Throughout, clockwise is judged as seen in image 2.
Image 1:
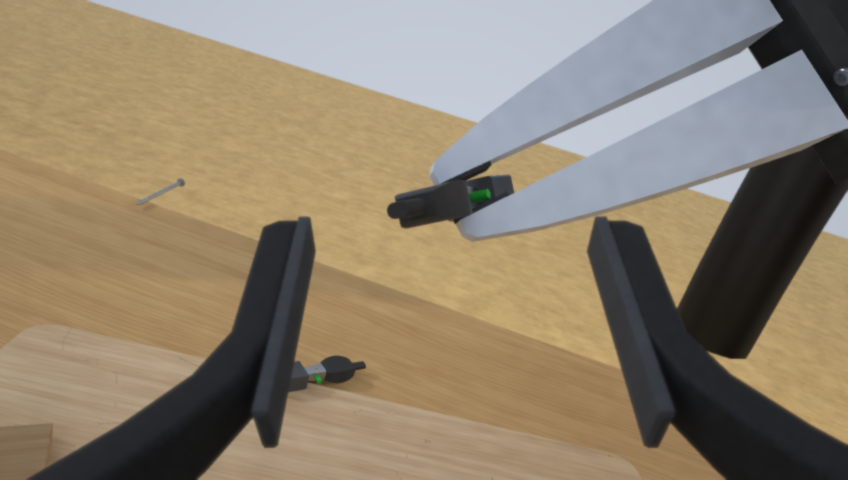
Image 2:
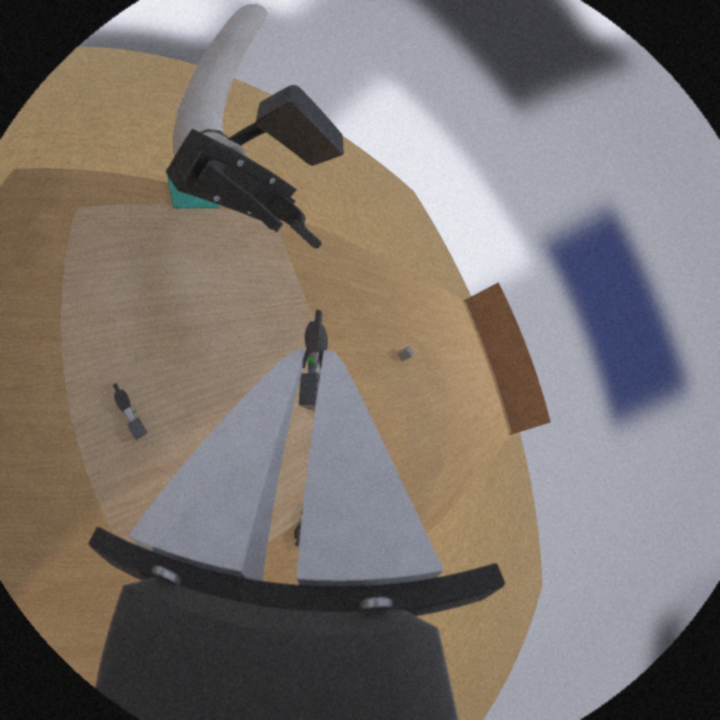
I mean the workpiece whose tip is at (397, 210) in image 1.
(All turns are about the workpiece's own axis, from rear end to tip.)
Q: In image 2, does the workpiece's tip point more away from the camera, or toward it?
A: away
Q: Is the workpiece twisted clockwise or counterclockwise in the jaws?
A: counterclockwise
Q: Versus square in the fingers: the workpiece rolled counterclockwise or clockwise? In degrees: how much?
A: 18.6° counterclockwise
